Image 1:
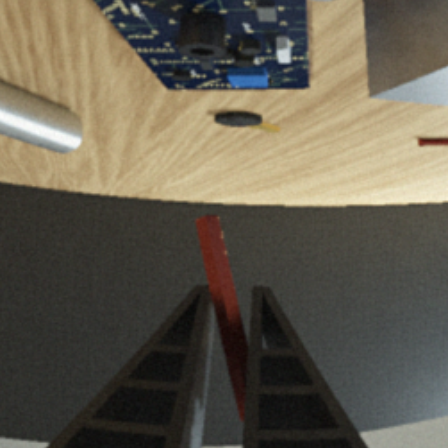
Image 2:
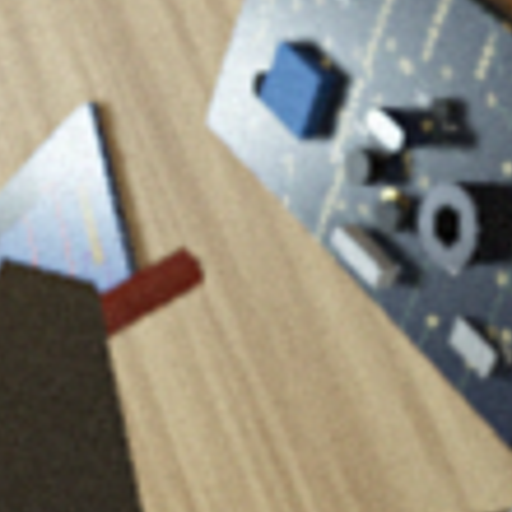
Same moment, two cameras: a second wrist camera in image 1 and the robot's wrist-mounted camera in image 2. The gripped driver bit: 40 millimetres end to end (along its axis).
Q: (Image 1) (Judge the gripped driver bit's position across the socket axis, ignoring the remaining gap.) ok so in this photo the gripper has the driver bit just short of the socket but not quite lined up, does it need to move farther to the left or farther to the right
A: farther to the left
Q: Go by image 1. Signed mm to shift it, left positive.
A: 2.1 mm
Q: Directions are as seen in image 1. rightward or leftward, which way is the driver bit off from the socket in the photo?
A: rightward
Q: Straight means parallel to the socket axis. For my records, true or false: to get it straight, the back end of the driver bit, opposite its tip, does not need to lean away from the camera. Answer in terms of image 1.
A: False
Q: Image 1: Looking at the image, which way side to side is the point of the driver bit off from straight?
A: Left
